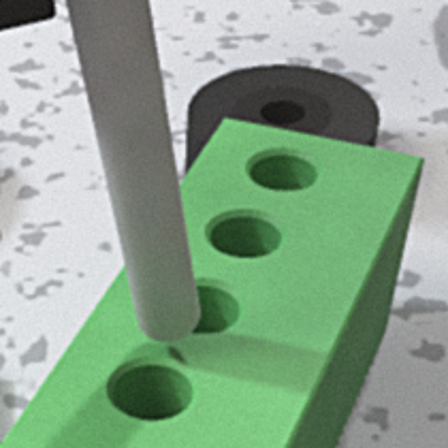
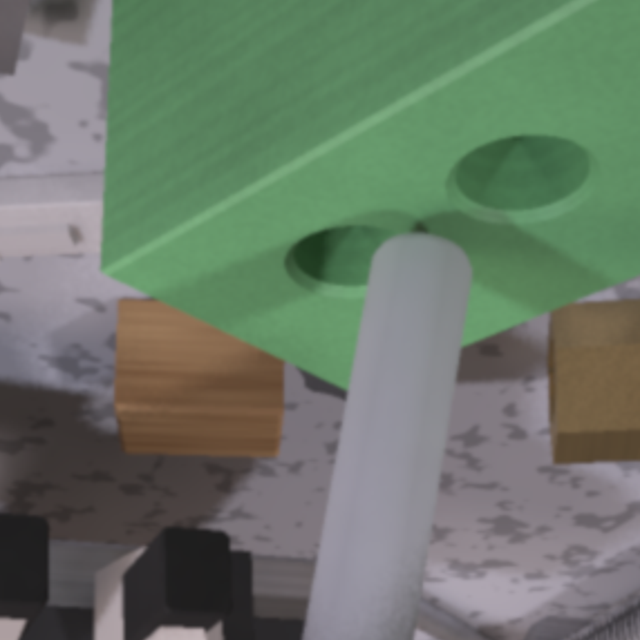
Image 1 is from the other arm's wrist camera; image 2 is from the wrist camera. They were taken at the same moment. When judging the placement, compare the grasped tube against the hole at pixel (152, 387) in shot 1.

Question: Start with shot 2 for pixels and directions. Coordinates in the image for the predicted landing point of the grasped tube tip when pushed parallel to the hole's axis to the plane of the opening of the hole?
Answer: [422, 219]
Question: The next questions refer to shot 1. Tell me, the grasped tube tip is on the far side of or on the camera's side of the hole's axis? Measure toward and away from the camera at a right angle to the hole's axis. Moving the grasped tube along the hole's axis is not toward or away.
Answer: Far side
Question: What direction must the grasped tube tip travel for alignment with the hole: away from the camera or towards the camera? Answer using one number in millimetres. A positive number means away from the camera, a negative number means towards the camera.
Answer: -10.0
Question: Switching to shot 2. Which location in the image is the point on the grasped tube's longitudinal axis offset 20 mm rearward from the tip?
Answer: [390, 451]
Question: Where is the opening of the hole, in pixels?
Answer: [353, 263]
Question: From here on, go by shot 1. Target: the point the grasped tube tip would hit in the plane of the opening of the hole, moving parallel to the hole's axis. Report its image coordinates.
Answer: [169, 343]
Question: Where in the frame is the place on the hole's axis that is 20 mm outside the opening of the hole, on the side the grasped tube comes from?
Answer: [154, 280]
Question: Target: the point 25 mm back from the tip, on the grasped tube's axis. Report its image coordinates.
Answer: [143, 186]
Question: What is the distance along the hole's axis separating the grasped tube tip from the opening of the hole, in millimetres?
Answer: 4.3
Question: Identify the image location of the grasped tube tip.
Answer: [169, 321]
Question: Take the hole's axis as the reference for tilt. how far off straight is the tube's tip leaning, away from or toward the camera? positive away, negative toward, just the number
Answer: +3.4°
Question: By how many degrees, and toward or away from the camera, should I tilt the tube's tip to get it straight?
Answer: 3.4 degrees, toward the camera.
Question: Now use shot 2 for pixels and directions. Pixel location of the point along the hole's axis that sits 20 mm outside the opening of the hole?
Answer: [355, 447]
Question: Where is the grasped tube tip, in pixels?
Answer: [423, 259]
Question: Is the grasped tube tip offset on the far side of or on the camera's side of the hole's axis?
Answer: Camera's side
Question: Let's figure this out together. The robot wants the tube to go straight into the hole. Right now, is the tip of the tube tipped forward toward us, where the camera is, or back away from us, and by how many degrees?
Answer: Back away from us, 1.5 degrees.
